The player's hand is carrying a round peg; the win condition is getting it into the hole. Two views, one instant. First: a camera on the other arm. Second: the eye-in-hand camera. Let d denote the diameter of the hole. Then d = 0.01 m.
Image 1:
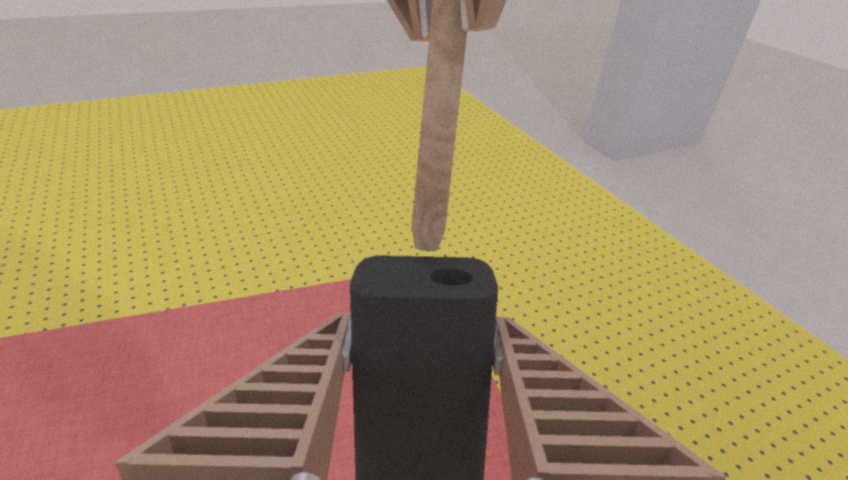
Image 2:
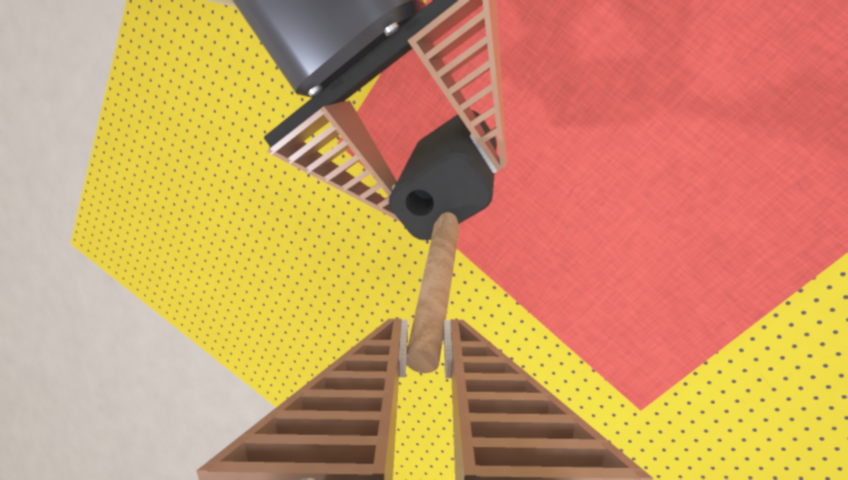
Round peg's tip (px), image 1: (426, 248)
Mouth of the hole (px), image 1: (451, 276)
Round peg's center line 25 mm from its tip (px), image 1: (436, 146)
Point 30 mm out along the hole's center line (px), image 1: (456, 147)
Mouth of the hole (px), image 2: (419, 203)
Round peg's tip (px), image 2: (448, 219)
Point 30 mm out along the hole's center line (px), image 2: (403, 244)
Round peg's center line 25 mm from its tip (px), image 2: (439, 266)
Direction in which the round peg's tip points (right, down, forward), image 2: [0.14, -0.59, 0.80]
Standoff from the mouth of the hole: 3.5 mm
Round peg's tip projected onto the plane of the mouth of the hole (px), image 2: (449, 215)
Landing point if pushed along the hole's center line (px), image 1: (425, 261)
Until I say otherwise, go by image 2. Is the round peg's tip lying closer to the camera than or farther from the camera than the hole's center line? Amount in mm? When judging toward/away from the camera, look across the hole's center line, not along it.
1.1 mm farther
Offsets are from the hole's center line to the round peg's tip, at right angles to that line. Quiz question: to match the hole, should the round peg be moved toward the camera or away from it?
Toward it
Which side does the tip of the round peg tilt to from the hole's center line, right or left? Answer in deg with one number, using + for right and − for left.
-2.4
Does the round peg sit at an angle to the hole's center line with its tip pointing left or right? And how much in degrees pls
2.4° left
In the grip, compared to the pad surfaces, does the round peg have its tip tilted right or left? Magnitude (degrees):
7.4° right
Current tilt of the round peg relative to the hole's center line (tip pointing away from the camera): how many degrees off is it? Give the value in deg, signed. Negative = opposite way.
-7.6
